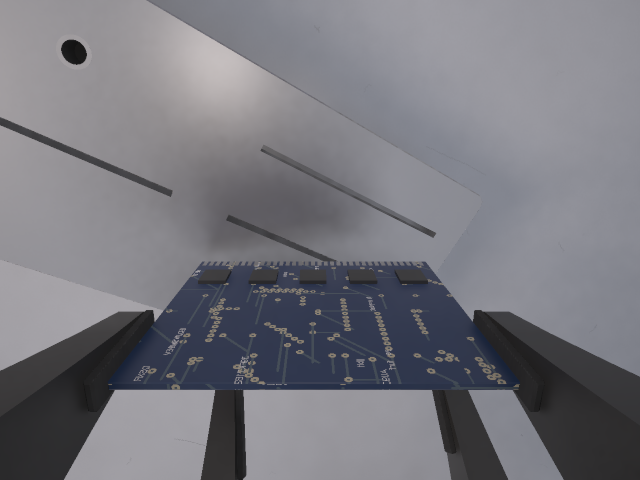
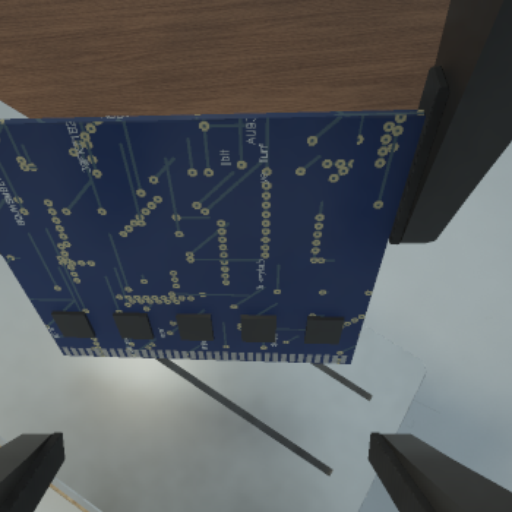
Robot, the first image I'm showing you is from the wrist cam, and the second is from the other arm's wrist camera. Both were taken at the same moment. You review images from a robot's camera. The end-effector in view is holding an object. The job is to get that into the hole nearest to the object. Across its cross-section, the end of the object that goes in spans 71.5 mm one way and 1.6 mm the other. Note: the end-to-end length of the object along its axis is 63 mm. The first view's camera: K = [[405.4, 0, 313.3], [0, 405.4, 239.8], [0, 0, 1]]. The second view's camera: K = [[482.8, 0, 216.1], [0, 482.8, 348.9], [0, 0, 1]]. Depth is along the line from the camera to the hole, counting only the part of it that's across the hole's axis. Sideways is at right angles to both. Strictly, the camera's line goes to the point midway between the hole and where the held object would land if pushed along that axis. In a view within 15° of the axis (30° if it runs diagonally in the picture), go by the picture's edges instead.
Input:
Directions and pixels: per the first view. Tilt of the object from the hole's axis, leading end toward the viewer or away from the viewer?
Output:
away
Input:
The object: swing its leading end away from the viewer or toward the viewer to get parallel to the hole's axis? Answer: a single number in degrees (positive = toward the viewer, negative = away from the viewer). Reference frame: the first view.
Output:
+12
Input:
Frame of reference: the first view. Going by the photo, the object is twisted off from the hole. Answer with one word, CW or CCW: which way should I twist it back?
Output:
CW
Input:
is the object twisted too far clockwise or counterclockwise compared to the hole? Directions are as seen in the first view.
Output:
counterclockwise
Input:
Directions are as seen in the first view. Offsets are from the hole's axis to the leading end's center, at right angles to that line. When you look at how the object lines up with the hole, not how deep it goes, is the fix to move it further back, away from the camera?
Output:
Yes
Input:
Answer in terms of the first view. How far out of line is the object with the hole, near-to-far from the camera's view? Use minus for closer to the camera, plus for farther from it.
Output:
-6 mm
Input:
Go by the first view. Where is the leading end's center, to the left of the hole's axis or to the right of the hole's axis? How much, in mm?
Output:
left, 3 mm
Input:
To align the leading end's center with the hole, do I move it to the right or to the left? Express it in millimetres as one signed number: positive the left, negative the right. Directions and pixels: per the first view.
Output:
-3
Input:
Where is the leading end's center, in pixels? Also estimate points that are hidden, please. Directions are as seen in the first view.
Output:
(313, 263)
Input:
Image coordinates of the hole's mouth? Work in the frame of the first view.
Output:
(320, 257)
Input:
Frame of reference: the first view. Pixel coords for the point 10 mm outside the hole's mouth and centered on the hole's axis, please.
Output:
(327, 269)
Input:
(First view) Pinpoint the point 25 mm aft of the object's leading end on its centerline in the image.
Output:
(313, 295)
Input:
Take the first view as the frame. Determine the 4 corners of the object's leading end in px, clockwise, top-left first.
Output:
(206, 261), (420, 261), (420, 265), (207, 265)
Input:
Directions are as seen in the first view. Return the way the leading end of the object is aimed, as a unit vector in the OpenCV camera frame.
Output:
[0.00, -0.29, 0.96]
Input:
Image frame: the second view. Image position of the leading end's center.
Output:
(203, 357)
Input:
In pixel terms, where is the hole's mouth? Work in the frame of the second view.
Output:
(216, 395)
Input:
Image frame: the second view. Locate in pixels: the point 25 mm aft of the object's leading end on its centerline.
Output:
(191, 292)
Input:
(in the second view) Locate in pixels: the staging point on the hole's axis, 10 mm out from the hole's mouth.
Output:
(221, 382)
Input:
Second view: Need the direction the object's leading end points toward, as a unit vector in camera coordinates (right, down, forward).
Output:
[0.07, 0.55, 0.83]
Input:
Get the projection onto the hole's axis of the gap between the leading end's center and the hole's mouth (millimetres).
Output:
13 mm
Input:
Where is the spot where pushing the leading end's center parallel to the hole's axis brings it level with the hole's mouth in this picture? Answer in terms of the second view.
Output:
(198, 377)
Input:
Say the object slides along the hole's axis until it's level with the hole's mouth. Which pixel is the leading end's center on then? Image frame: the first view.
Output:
(305, 246)
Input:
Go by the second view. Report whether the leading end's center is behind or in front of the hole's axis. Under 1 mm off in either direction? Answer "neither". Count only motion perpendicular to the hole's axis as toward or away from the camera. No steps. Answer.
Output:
behind
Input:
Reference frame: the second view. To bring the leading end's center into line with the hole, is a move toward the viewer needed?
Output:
yes
